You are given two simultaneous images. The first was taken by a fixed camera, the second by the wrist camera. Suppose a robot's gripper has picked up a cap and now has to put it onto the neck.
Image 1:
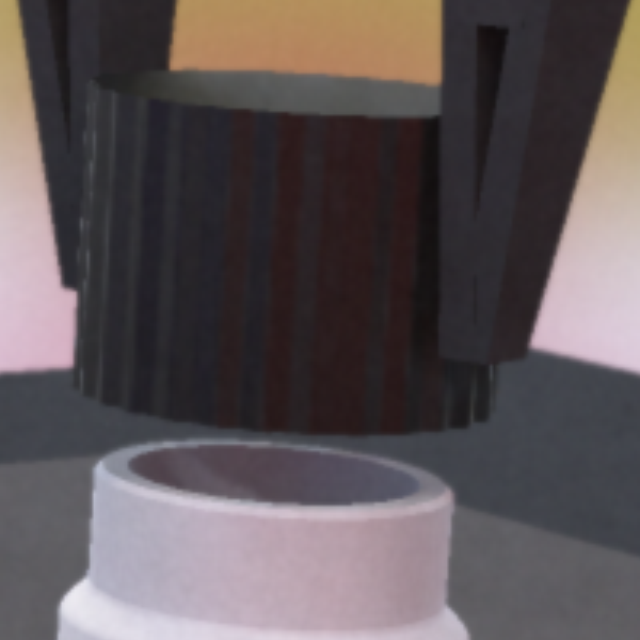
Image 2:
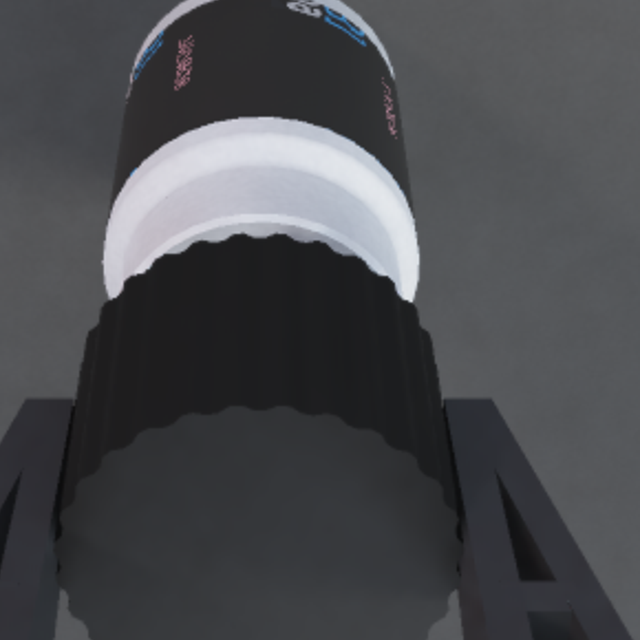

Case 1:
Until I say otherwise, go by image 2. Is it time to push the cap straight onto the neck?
Yes. It's lined up and straight, so slide it straight on.
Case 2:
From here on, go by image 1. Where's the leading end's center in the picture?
[282, 395]
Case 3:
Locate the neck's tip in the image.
[273, 474]
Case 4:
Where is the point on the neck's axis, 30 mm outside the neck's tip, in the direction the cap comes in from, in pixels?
[298, 112]
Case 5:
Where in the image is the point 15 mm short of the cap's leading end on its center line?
[293, 215]
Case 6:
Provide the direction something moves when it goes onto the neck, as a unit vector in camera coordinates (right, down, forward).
[-0.05, 0.99, 0.12]
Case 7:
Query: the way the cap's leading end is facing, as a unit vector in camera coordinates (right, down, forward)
[-0.04, 0.99, 0.12]
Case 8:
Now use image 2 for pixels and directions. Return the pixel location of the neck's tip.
[260, 340]
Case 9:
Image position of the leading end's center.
[258, 383]
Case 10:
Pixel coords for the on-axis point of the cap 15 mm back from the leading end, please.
[258, 485]
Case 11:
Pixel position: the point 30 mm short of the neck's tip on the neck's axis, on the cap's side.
[258, 549]
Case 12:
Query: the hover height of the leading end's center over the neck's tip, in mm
6.6
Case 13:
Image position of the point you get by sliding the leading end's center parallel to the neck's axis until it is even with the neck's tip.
[259, 343]
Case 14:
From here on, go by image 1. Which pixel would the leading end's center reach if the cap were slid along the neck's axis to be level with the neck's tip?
[276, 474]
